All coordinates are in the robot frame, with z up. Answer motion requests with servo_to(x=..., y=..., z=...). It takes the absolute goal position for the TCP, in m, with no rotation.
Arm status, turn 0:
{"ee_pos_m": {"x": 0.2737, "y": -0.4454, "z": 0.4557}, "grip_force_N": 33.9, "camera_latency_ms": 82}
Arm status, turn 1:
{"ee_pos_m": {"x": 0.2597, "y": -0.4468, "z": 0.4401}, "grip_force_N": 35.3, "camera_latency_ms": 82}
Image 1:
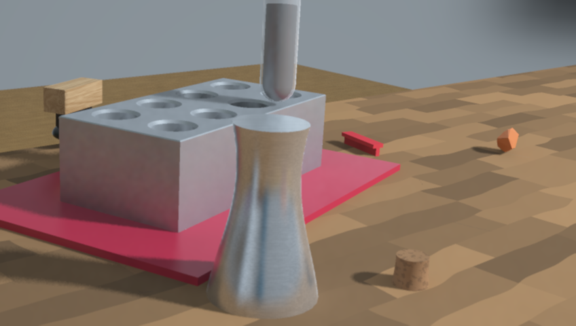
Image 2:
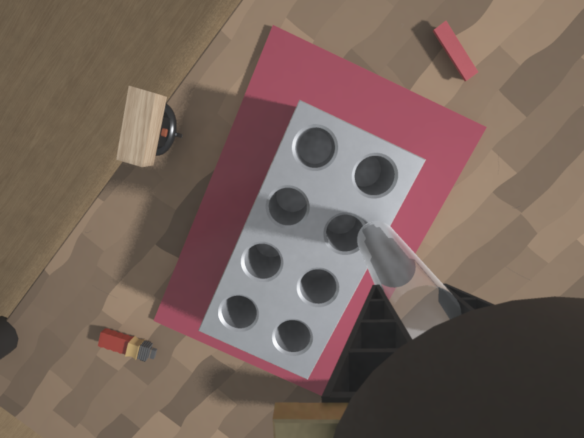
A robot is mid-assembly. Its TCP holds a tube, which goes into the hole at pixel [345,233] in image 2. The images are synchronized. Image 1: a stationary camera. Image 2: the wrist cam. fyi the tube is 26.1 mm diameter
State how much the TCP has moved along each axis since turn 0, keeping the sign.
{"x": -0.0140, "y": -0.0014, "z": -0.0156}
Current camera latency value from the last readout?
82 ms
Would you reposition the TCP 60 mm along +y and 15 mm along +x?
servo_to(x=0.2747, y=-0.3868, z=0.4401)
